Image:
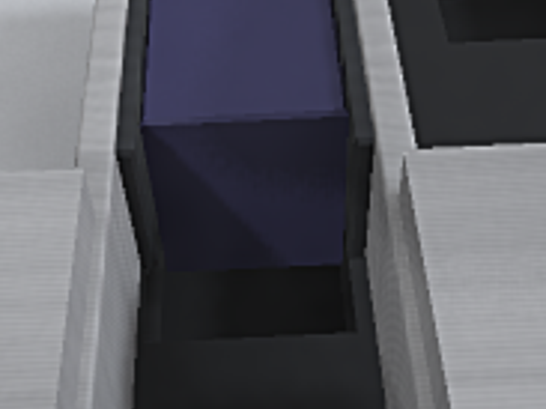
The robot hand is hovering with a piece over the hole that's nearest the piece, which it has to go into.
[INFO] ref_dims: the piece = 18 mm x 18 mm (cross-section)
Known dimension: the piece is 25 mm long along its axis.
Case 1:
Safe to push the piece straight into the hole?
Yes. It's lined up and straight, so push it straight in.
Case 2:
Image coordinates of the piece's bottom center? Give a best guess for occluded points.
(251,195)
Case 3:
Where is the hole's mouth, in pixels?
(247,241)
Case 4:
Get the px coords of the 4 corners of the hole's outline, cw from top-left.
(152,163), (336,153), (357,332), (143,342)
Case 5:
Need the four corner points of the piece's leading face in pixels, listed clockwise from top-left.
(176,135), (322,128), (337,262), (171,270)
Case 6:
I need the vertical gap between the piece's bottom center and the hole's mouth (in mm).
10.3 mm
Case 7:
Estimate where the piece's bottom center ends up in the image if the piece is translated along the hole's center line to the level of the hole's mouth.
(255,244)
